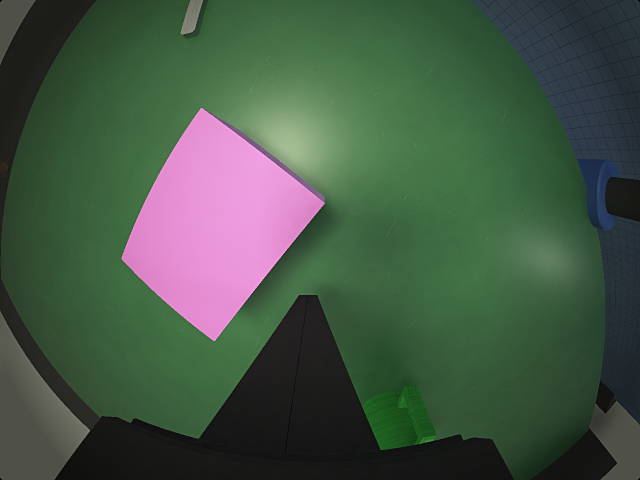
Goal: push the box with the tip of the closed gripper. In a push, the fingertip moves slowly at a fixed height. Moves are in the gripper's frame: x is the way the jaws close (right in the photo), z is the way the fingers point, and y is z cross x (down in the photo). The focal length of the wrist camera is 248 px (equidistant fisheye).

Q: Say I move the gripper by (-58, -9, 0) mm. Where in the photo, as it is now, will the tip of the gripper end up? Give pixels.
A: (218, 284)

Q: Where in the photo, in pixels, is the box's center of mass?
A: (221, 225)

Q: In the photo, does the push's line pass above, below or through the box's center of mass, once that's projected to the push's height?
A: Below it

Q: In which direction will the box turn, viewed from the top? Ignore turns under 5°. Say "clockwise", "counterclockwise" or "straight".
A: clockwise

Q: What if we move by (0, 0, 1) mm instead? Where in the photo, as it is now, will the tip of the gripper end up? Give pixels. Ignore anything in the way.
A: (308, 297)

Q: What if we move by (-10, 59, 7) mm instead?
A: (298, 362)
